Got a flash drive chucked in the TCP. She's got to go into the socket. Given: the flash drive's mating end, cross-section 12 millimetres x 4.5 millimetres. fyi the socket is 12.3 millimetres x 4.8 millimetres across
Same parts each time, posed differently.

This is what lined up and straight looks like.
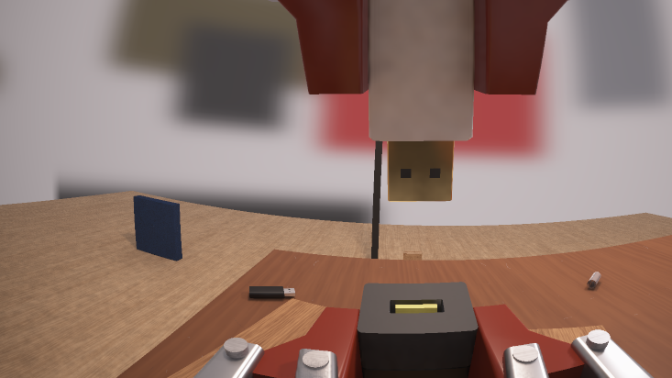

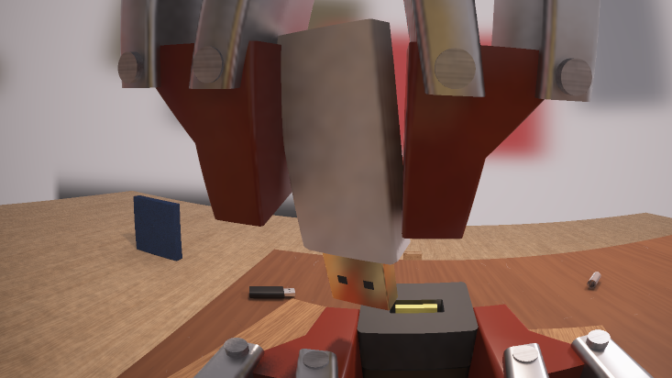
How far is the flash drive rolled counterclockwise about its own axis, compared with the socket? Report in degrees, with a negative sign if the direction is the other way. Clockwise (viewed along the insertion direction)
-20.2

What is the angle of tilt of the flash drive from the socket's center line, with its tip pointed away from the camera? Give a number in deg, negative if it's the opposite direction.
0.0

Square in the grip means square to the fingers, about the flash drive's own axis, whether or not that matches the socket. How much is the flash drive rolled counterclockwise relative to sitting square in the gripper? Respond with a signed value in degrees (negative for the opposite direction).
-20.2

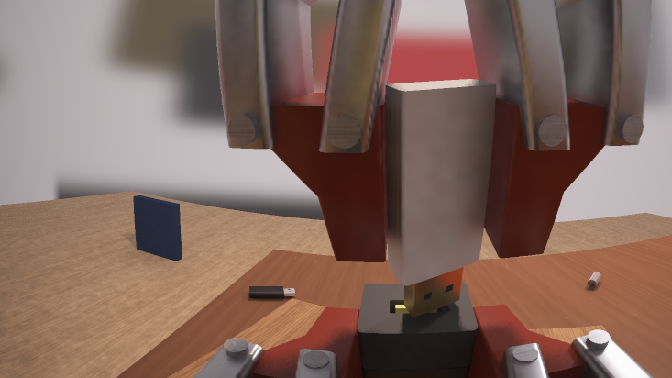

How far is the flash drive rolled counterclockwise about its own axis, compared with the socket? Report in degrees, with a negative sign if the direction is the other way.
+24.8

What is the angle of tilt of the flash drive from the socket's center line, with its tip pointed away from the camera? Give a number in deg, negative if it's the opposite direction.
+5.2

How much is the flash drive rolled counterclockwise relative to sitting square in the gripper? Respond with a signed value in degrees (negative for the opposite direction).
+24.8

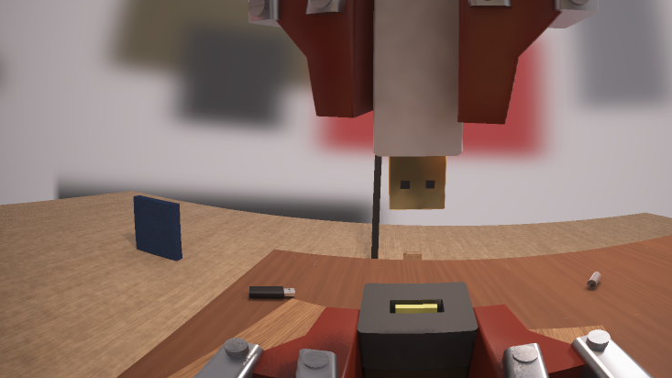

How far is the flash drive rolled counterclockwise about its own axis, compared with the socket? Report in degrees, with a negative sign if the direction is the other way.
+1.7

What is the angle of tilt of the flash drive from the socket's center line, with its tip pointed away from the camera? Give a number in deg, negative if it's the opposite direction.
-4.9

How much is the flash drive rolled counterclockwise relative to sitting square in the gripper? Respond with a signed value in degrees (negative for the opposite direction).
+16.4

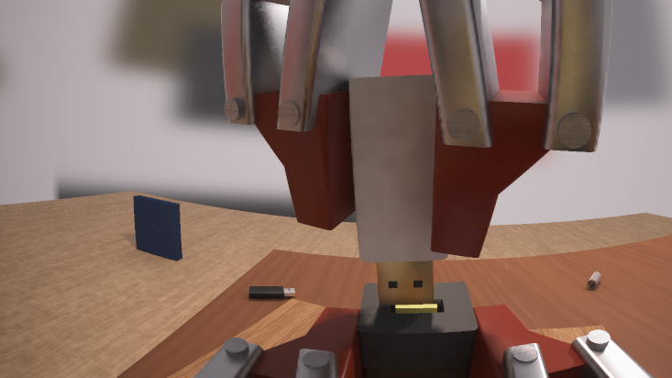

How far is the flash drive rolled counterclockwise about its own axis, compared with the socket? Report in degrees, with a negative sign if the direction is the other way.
-0.5

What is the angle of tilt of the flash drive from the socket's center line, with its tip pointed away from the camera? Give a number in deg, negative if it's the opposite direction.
-6.3

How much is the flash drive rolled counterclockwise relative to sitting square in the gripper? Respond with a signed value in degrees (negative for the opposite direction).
+19.6

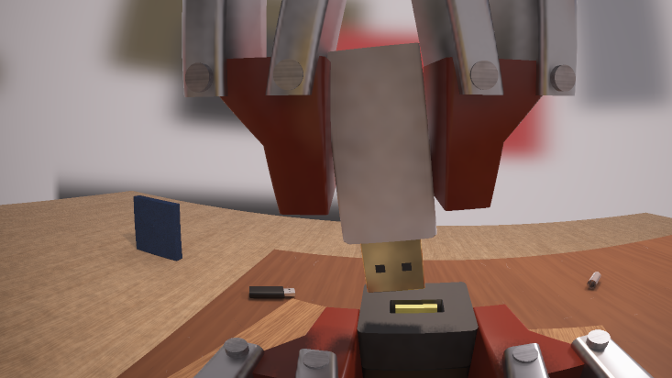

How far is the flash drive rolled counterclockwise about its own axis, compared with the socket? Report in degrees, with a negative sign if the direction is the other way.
+0.4

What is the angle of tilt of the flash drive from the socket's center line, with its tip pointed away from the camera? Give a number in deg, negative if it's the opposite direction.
-8.6

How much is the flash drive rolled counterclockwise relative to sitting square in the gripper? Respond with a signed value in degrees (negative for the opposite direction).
-6.9

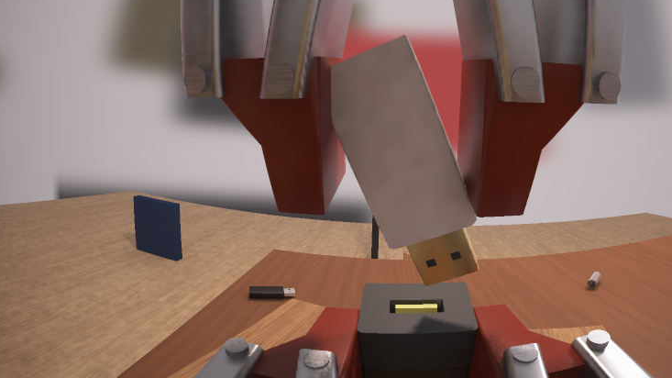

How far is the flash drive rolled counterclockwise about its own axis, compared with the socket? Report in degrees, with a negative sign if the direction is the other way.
-5.4

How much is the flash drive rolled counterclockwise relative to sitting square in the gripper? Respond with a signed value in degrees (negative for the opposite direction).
-5.6

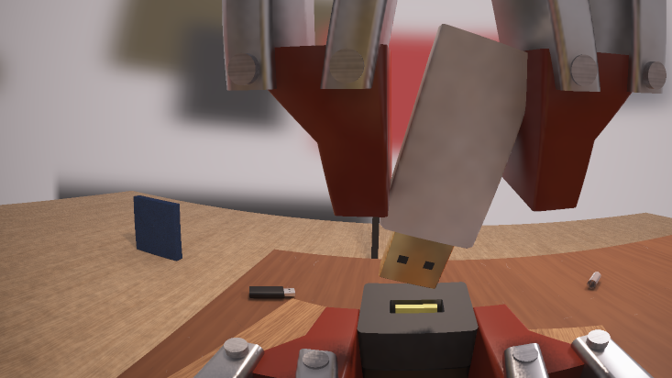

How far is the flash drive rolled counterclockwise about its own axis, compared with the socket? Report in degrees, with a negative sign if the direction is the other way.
0.0

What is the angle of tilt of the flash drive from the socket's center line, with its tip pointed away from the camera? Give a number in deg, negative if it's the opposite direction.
+0.2

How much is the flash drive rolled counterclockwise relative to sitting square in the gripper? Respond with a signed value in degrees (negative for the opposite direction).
-0.1
